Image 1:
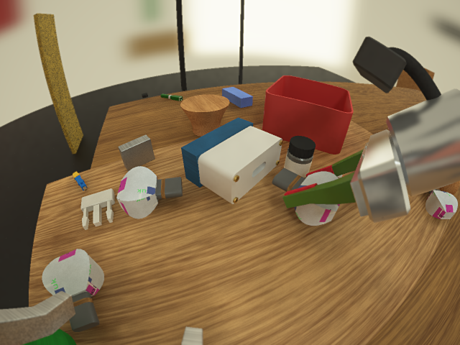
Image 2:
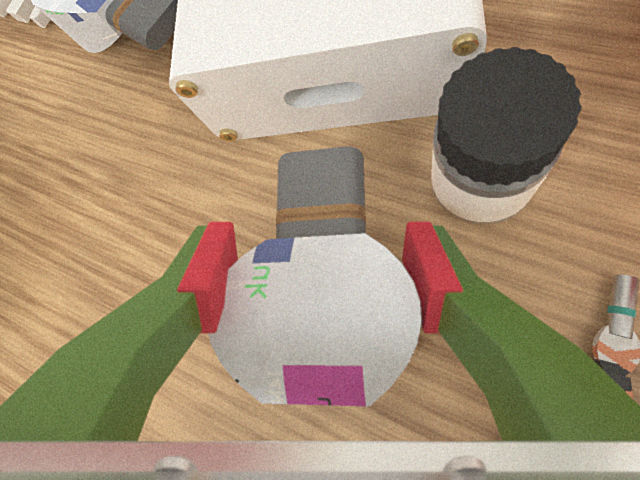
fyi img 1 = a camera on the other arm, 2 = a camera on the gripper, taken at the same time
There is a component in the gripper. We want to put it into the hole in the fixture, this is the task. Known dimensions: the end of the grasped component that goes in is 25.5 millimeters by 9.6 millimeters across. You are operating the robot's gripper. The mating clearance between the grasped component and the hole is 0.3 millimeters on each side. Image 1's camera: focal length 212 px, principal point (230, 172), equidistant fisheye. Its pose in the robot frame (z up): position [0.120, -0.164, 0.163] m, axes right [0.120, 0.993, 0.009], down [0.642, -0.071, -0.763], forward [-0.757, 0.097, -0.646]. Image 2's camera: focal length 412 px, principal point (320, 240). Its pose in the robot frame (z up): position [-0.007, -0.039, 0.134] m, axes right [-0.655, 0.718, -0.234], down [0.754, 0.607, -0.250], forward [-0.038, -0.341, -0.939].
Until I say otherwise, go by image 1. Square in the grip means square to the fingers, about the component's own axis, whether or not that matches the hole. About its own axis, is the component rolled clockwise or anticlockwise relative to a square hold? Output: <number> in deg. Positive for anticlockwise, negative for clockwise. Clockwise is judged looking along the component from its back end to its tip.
13
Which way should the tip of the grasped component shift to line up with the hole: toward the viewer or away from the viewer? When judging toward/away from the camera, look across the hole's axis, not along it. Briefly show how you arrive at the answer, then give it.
Image 1: tip at (278, 175), hole at (259, 169)
Image 2: tip at (320, 156), hole at (323, 95)
Let g be the gap along the axis, d the offset away from image 1's camera, and s the offset downward in image 1
s ≈ -3.1 mm
In image 1 it looks 20.3 mm out along the axis: 0.92 g + 0.39 d = 20.3
In image 2 it looks -1.0 mm across the axis (right is positive): 0.87 d - 0.49 s = -1.0
Solving: g = 23.3 mm, d = -2.9 mm
Answer: Away
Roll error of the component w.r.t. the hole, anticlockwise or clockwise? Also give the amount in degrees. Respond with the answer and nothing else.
Clockwise, 1 degree
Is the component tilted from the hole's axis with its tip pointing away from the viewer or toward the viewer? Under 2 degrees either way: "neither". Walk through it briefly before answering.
If it were straight, the component would be seen about 72° from end-on
It's seen about 72° from end-on
Its back end leans 72 - 72 = 0°
Answer: neither
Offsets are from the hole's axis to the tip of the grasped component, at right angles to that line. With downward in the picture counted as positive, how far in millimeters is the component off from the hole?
-3.1 mm
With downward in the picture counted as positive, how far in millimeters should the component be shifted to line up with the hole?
+3.1 mm
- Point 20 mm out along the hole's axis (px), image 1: (275, 177)
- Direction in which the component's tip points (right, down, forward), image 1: [-0.76, -0.43, 0.49]
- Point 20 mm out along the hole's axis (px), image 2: (323, 152)
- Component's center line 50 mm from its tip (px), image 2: (320, 330)
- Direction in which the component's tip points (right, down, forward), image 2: [0.00, -0.97, 0.26]
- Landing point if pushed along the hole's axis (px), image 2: (320, 87)
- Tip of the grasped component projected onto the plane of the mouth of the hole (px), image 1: (259, 166)
